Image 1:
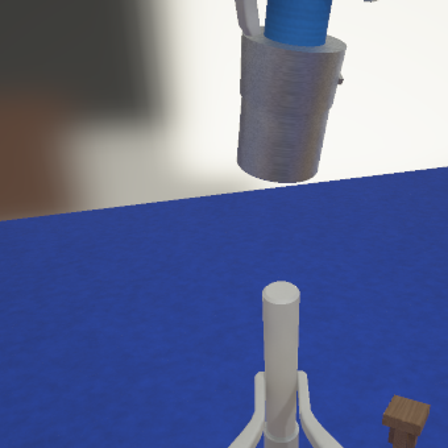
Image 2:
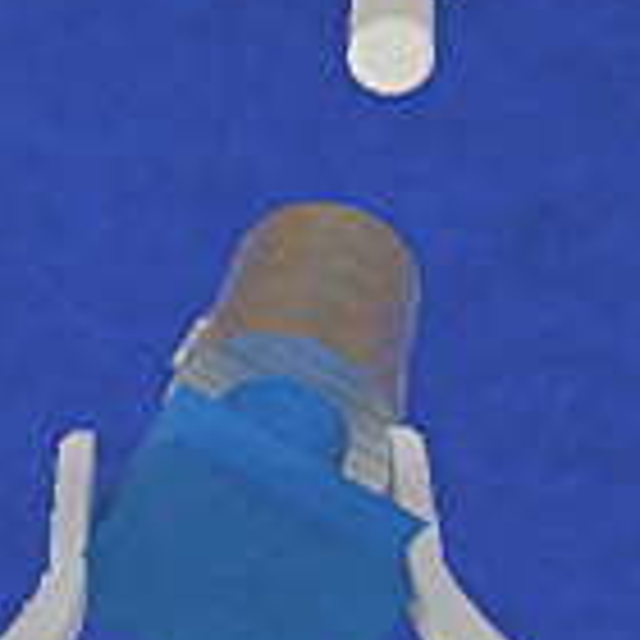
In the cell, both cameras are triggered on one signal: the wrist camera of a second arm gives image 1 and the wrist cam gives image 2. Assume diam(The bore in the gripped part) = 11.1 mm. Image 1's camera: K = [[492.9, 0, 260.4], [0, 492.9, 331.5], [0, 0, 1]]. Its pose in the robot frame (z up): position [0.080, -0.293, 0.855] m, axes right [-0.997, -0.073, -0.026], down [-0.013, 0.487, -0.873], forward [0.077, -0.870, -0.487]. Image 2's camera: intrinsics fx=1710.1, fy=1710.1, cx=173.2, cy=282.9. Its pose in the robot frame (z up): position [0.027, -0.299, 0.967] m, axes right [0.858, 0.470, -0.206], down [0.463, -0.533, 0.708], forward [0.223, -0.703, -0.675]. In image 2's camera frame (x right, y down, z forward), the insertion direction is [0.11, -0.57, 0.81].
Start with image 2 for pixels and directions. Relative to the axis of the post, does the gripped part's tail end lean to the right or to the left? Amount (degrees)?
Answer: left, 7 degrees

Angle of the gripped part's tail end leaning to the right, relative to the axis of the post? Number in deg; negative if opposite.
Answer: -7

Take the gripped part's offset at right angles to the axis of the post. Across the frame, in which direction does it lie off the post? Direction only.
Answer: left

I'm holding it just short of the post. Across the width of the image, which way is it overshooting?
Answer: To the left.

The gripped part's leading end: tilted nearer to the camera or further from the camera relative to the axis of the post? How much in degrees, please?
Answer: further, 4 degrees

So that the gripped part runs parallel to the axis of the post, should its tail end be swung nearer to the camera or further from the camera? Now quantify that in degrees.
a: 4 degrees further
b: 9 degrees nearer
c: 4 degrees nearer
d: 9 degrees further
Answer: a

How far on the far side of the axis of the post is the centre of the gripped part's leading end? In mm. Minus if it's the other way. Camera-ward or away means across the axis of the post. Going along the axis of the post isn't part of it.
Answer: 14

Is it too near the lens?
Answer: No
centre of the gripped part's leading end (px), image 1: (277, 165)
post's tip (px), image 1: (280, 290)
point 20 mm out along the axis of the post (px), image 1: (280, 228)
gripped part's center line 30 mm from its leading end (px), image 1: (294, 38)
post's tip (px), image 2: (391, 59)
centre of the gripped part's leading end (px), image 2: (325, 285)
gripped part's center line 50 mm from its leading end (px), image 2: (241, 560)
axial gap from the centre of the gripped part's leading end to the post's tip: 31 mm
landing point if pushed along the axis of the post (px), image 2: (334, 150)
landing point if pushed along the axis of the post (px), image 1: (277, 261)
